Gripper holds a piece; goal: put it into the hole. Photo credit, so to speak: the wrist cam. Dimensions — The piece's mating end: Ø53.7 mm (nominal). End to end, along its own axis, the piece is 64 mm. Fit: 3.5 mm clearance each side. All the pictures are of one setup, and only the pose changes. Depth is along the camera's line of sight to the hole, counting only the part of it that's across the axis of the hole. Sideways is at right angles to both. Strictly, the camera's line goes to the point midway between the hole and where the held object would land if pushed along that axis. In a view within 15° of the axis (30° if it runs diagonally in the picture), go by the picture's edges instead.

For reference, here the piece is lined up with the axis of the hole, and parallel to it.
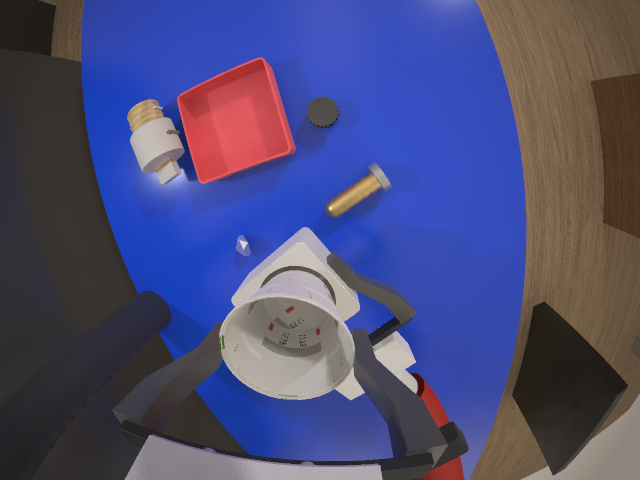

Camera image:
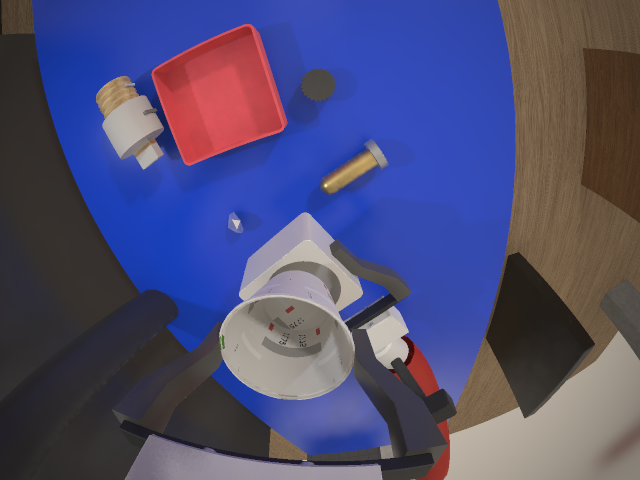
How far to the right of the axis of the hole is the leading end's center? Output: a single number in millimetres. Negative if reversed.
-5.9
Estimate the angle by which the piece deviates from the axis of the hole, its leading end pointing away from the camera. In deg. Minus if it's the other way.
14
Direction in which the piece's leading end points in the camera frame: [0.02, -0.27, 0.96]

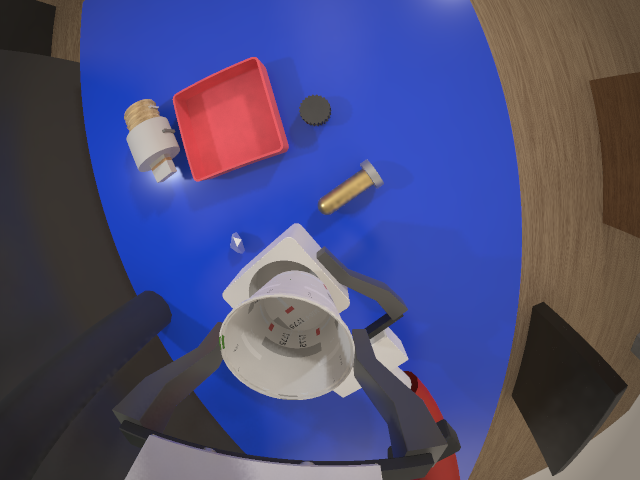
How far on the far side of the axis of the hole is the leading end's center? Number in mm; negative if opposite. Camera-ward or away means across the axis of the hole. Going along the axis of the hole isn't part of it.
1.3
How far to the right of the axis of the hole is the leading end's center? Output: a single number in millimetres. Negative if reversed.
8.8
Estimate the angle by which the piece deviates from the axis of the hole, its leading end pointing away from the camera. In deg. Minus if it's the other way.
0
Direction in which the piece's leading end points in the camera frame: [0.02, -0.27, 0.96]

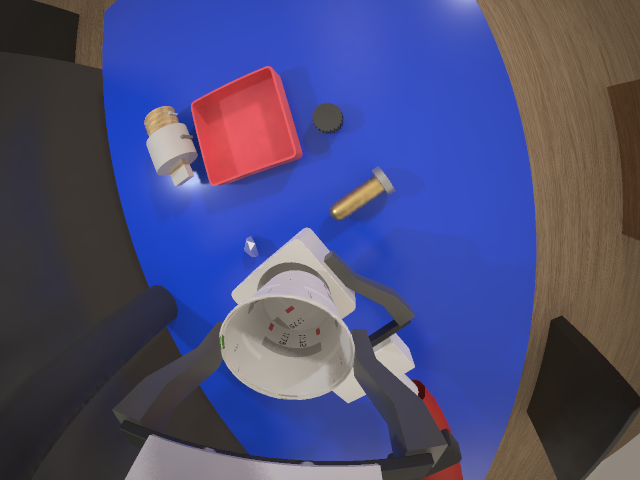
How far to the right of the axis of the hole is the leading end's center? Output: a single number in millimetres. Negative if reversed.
3.7
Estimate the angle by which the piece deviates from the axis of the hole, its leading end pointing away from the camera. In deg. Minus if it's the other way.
0
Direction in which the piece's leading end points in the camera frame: [0.02, -0.27, 0.96]

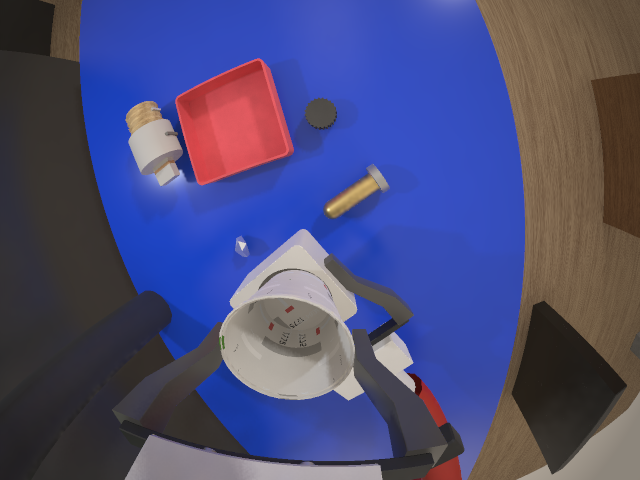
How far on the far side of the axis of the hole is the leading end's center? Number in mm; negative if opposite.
-3.0
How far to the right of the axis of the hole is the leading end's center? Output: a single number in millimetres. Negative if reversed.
1.4
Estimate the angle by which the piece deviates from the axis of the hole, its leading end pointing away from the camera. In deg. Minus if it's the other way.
0
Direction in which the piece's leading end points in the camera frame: [0.02, -0.28, 0.96]

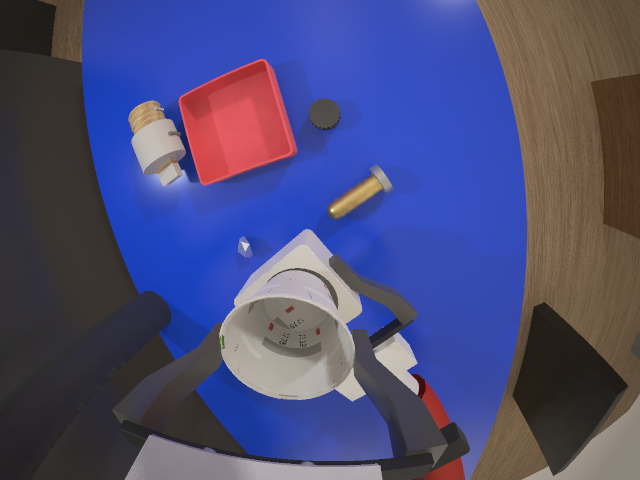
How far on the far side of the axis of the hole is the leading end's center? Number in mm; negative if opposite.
-1.4
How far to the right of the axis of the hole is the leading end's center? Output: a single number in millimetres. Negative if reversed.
-2.2
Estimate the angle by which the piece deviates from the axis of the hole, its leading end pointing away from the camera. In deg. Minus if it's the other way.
0
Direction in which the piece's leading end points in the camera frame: [0.02, -0.27, 0.96]

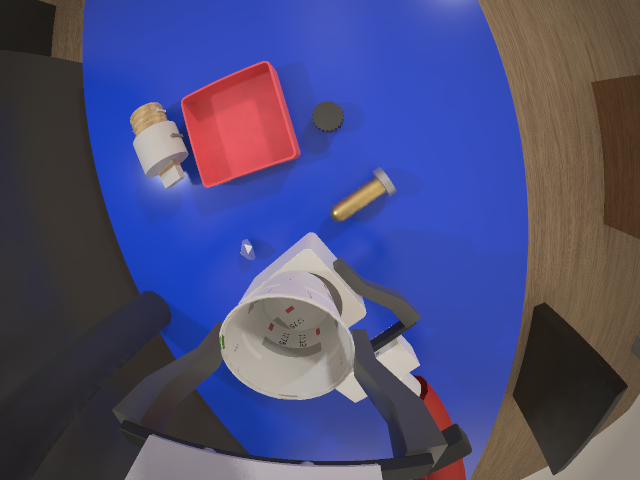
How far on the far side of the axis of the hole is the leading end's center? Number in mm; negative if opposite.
-3.7
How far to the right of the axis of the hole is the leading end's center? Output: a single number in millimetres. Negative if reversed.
-6.1
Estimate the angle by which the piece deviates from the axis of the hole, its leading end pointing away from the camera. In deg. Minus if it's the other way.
0
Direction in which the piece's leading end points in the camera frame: [0.02, -0.27, 0.96]

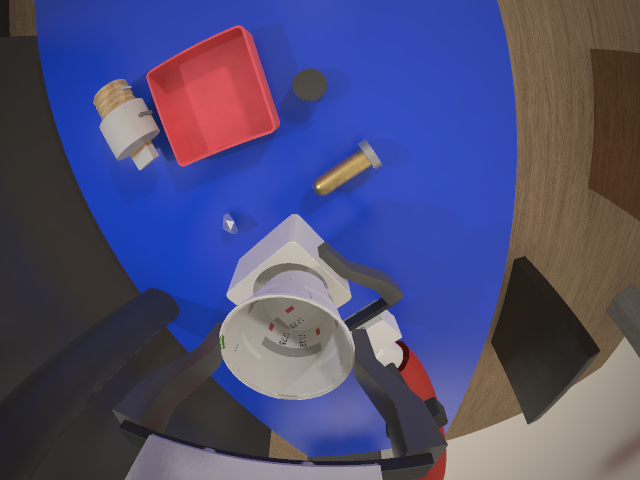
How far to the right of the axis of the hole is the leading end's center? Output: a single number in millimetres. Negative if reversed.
5.0
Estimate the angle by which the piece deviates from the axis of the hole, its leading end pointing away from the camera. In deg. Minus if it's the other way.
13
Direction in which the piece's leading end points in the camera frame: [0.02, -0.27, 0.96]
